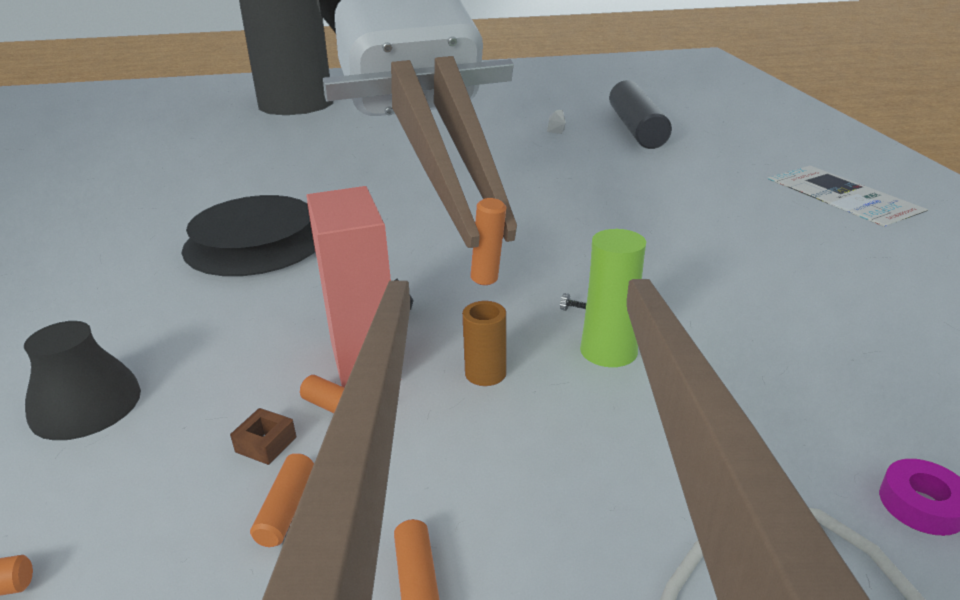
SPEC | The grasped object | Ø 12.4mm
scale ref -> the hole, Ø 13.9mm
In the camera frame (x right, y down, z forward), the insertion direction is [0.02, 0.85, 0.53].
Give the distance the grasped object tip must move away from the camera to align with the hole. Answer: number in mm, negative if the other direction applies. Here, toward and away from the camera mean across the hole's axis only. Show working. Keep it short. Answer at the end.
Bottom at (484, 279), hole at (484, 311)
Gap along the axis ≈ 18.1 mm
Pushed straight in, it lands at (484, 313)
Its miss has a component of 1.4 px towards the camera
Scale that way ≈ 1.19 px/mm
Offset = 1.4 / 1.19 = 1.2 mm
=> 1.2

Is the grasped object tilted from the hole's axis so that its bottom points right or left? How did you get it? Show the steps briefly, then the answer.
Bottom at (484, 279)
30 mm back along its center line: (490, 220)
If it were straight, that would be at (482, 217)
The difference has a component of 7.4 px right
At about 2.38 px/mm, that's 7.4 / 2.38 = 3.1 mm
Its back end leans asin(3.1 / 30) = 6° that way, so its bottom points left
=> left

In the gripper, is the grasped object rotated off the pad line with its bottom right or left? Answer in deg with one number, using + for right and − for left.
-5
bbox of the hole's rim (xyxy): [469, 303, 499, 320]
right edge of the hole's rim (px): (499, 311)
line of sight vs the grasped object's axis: 56°
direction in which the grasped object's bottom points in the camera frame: [-0.08, 0.81, 0.58]
